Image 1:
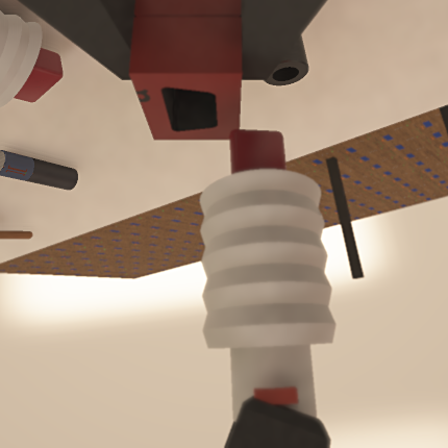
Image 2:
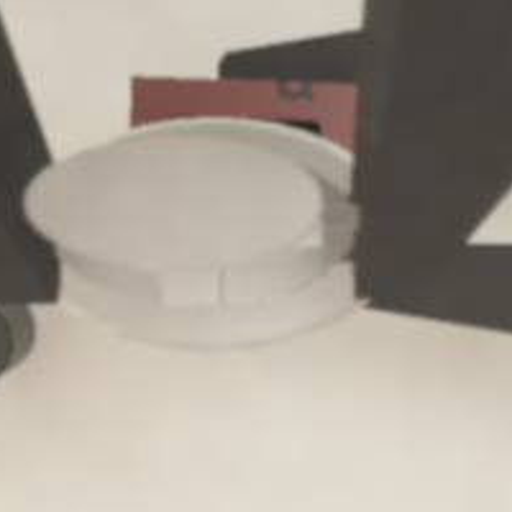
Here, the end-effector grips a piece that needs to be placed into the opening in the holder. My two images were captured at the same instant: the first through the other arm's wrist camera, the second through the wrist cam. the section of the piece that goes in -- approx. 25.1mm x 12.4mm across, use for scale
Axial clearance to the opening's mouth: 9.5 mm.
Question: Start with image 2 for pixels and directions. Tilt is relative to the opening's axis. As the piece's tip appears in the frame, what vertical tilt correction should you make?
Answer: Tip tilted down
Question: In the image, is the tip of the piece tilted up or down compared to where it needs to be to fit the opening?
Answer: up
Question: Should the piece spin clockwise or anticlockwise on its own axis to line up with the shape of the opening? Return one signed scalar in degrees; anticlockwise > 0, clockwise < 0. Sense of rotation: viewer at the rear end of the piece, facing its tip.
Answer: -3
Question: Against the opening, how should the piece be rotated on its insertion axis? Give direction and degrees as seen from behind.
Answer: Clockwise 3°
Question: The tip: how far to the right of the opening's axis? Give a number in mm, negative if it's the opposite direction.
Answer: -1.5
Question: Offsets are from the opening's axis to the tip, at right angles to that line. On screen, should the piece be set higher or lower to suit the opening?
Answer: higher
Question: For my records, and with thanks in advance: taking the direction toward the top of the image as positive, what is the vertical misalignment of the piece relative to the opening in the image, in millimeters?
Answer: -16.2 mm
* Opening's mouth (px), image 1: (191, 111)
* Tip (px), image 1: (256, 147)
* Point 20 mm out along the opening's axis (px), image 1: (189, 187)
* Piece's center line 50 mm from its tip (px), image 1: (271, 368)
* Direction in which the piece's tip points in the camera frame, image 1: [-0.04, -0.93, 0.37]
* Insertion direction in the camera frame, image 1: [0.00, -0.93, 0.37]
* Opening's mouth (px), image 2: (243, 157)
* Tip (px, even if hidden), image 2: (231, 252)
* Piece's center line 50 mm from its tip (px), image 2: (208, 232)
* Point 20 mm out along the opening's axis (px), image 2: (237, 134)
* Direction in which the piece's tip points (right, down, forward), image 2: [-0.01, -0.14, 0.99]
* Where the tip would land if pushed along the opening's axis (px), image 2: (234, 257)
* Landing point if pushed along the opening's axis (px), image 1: (255, 113)
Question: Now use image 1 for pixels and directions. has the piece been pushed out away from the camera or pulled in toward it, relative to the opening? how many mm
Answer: pushed out away from the camera, 0.7 mm
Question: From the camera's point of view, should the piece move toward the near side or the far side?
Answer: Toward the near side.
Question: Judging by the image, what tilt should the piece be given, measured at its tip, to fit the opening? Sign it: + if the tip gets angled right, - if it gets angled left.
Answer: 2°
